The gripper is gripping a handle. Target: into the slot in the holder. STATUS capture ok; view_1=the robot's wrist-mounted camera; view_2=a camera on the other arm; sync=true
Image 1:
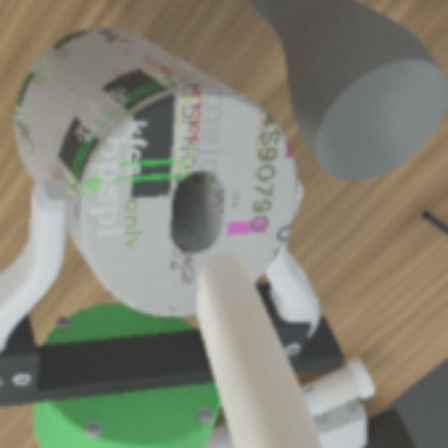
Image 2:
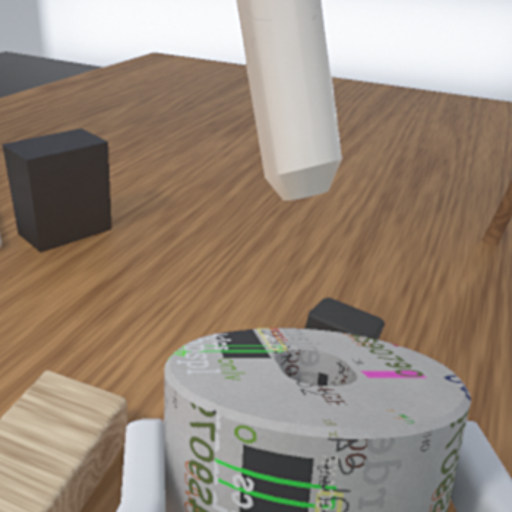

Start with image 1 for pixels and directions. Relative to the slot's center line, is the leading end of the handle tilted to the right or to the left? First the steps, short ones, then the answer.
Leading end at (219, 285)
50 mm back along its center line: (262, 403)
If it were straight, that would be at (331, 407)
The difference has a component of 67.9 px to the left
At about 5.9 px/mm, that's 67.9 / 5.9 = 11.5 mm
Its rear end leans asin(11.5 / 50) = 13° that way, so its leading end points to the right
So: Right
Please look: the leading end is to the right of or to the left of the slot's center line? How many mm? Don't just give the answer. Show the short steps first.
Leading end at (219, 285), slot at (197, 213)
Gap along the axis ≈ 29.8 mm
Pushed straight in, it lands at (173, 234)
Its miss has a component of 23.5 px to the left
Scale that way ≈ 4.17 px/mm
Offset = 23.5 / 4.17 = 5.6 mm
So: Left, 5.6 mm
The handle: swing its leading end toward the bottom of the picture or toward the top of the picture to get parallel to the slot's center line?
Up
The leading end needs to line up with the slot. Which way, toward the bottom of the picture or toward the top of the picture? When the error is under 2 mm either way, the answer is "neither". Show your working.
Leading end at (219, 285), slot at (197, 213)
Gap along the axis ≈ 29.8 mm
Pushed straight in, it lands at (173, 234)
Its miss has a component of 19.1 px toward the bottom of the picture
Scale that way ≈ 4.29 px/mm
Offset = 19.1 / 4.29 = 4.5 mm
So: Up
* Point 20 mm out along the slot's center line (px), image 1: (229, 244)
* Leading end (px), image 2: (304, 195)
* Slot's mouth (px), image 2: (313, 366)
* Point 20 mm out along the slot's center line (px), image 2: (325, 255)
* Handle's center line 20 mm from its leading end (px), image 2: (284, 54)
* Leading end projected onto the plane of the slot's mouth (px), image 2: (289, 375)
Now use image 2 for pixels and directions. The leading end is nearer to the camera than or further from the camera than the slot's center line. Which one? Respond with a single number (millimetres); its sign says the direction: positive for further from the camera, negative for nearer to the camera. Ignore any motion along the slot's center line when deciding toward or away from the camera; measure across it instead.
-6.0
